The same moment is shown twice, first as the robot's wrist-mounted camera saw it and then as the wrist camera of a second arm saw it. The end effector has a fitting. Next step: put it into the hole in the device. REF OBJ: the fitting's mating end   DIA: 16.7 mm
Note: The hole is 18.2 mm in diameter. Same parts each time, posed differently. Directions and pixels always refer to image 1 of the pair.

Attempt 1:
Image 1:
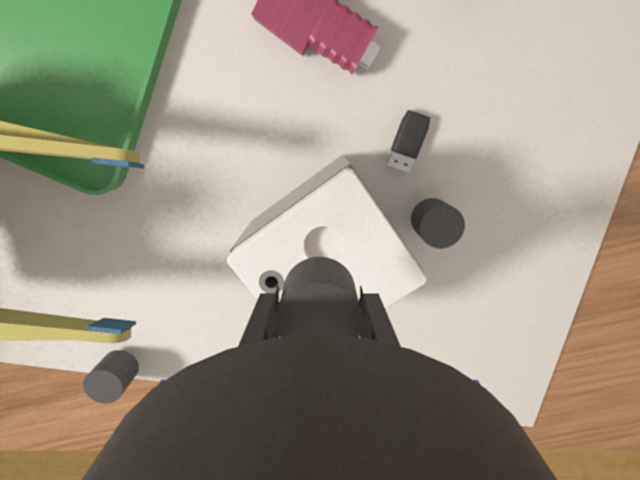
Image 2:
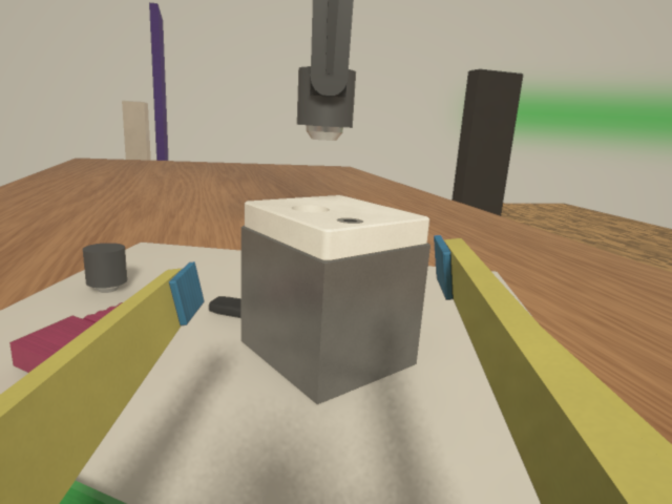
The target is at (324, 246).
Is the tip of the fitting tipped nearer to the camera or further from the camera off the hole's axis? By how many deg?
0°
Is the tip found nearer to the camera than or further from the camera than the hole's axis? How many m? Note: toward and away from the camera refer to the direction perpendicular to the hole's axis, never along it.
0.0046 m further
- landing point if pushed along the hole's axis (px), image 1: (319, 256)
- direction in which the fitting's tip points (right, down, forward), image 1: [0.00, -0.29, 0.96]

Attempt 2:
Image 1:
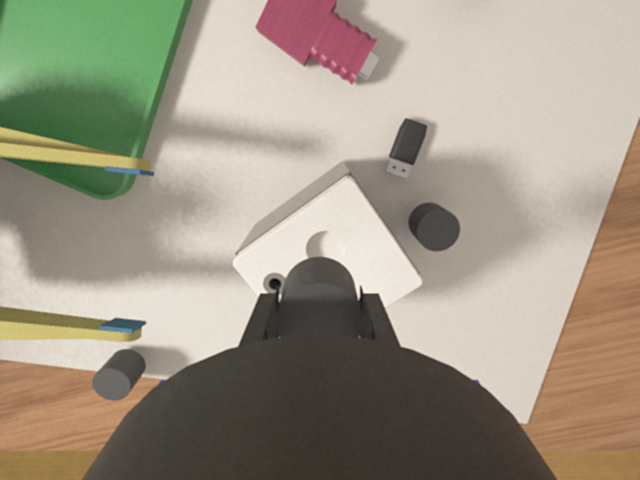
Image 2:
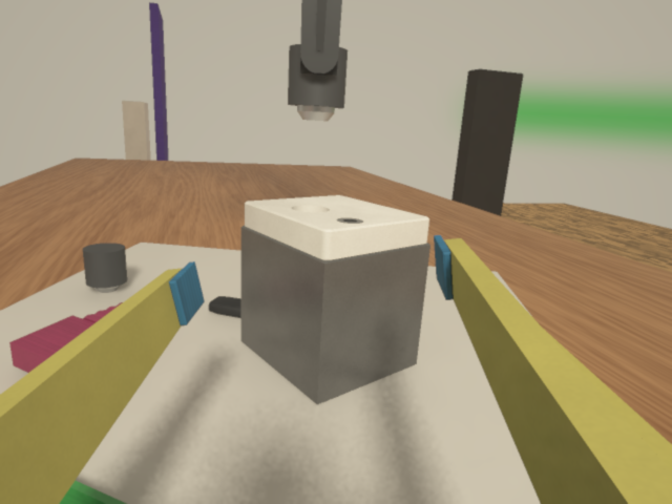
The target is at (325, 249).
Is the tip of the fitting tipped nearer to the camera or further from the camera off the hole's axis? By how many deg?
0°
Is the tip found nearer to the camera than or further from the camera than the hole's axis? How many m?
0.0004 m further
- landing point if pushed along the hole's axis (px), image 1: (319, 250)
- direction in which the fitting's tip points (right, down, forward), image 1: [0.00, -0.29, 0.96]

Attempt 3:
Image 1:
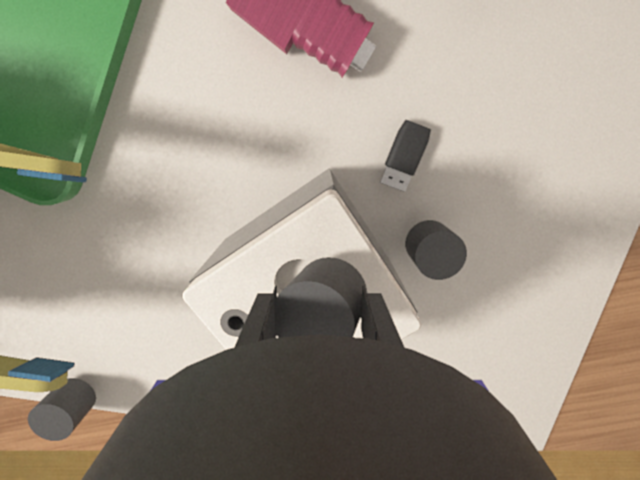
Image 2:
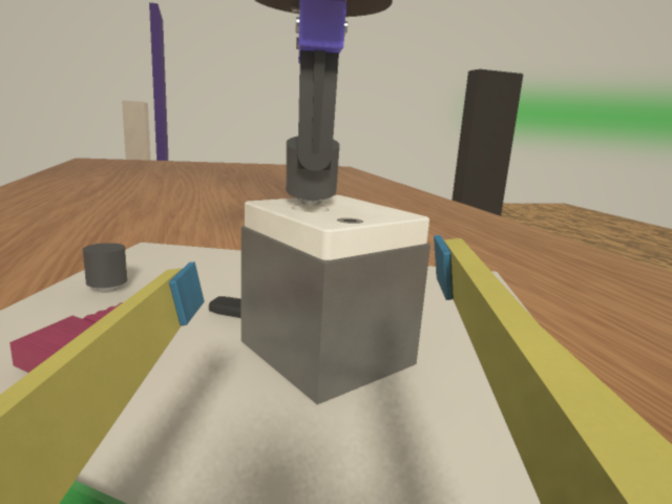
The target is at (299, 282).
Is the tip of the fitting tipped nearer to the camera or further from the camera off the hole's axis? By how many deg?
1° further
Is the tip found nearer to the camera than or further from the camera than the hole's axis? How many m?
0.0003 m further
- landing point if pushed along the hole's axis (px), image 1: (335, 283)
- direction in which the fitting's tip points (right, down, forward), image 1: [0.27, -0.27, 0.93]

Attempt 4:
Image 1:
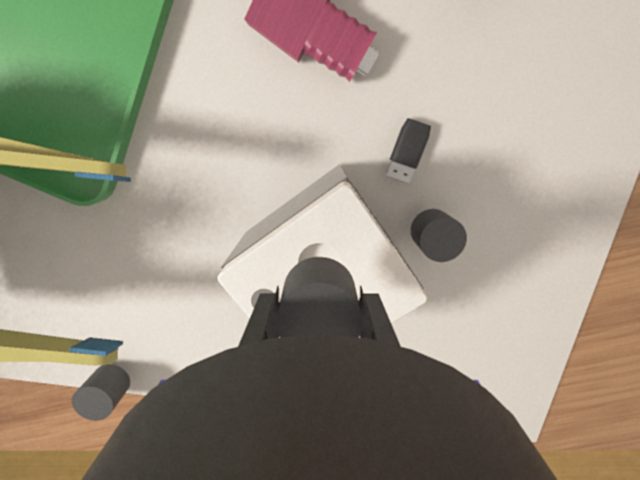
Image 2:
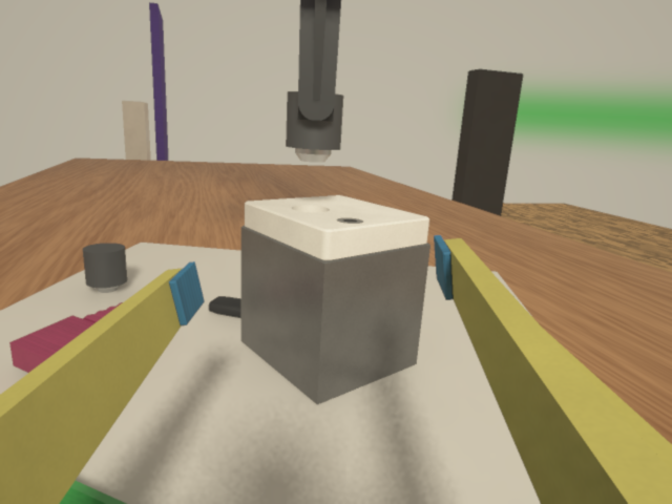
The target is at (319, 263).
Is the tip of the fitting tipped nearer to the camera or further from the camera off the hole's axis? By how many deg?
0°
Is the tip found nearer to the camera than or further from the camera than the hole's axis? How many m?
0.0000 m
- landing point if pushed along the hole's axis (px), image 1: (319, 263)
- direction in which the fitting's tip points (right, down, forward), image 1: [0.00, -0.29, 0.96]
